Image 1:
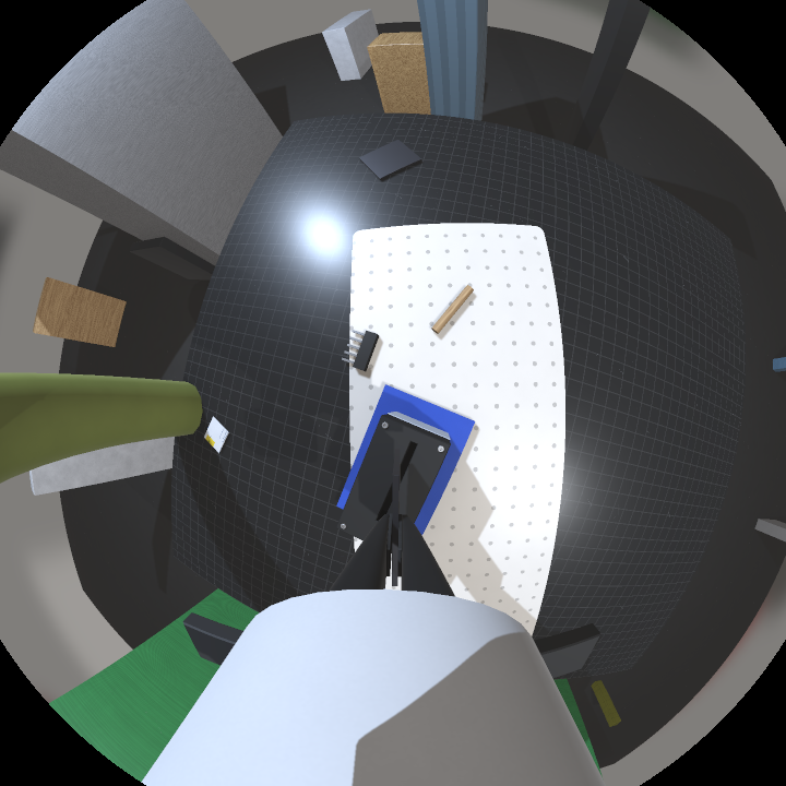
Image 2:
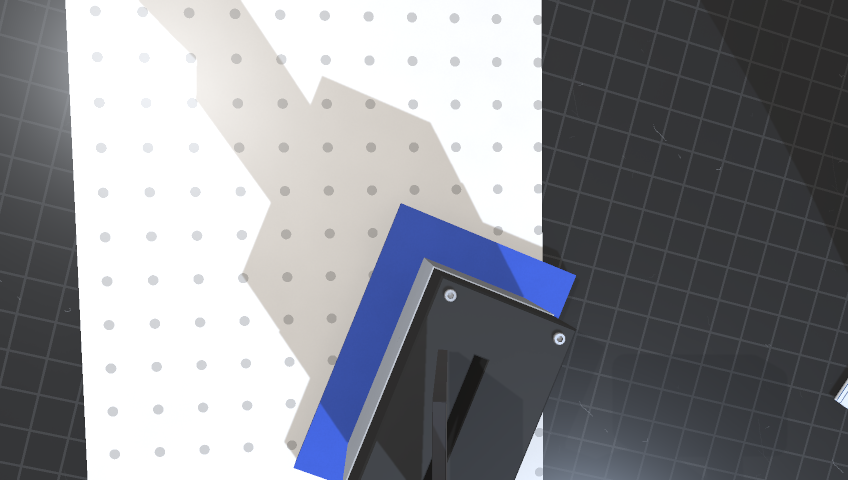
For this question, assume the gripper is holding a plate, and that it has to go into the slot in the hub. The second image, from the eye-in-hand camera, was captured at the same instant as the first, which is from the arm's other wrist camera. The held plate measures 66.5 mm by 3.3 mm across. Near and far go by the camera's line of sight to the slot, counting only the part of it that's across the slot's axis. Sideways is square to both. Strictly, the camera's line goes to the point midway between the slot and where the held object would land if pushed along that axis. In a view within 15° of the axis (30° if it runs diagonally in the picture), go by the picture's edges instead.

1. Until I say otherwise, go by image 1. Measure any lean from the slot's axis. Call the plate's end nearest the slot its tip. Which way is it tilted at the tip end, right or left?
left
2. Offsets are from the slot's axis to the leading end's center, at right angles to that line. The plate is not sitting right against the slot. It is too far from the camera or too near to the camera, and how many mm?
Too far from the camera, by 2.8 mm.
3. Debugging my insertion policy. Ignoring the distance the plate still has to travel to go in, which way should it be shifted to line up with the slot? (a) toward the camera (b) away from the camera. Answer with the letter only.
a
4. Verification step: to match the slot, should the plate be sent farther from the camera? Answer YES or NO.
NO
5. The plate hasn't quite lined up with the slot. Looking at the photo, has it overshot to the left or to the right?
It has overshot to the right.
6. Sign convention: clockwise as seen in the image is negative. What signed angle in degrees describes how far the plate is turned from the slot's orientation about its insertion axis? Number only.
21.9
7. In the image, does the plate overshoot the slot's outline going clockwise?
No.
